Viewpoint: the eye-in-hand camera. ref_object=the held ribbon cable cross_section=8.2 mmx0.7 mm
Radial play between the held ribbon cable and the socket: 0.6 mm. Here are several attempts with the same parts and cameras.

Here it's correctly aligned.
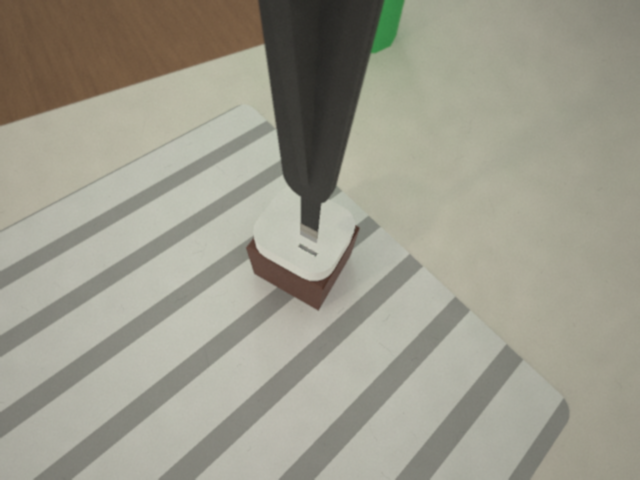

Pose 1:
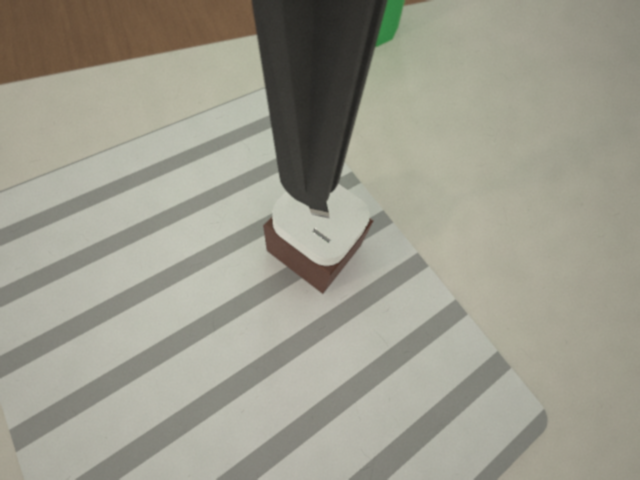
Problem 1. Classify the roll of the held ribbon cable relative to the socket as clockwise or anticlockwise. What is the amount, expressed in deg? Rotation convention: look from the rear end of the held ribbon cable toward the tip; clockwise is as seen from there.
23.8 degrees anticlockwise

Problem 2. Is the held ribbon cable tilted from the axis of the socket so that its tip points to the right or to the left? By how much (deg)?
7.0 degrees right

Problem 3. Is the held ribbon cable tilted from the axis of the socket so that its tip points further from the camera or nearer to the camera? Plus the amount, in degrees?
14.9 degrees further

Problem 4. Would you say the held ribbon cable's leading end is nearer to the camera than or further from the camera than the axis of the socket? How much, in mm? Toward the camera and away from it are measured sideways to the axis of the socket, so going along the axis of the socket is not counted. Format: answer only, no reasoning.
1.4 mm further
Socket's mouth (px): (321, 235)
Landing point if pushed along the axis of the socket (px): (317, 231)

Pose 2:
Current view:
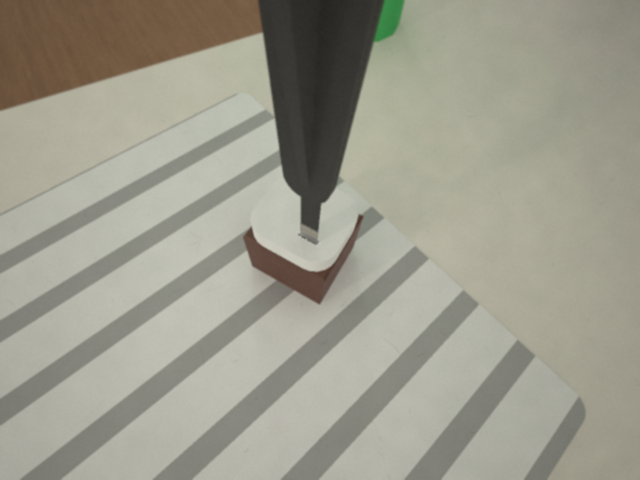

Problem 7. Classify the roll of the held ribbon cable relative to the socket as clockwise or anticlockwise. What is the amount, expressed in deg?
0.0 degrees

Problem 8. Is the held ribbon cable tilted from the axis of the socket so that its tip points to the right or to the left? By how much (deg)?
0.0 degrees

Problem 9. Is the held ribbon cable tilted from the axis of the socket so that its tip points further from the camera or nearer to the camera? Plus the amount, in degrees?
0.1 degrees further

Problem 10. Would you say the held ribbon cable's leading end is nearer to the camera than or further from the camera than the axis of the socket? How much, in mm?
0.5 mm nearer
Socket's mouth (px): (308, 238)
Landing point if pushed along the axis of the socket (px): (308, 239)
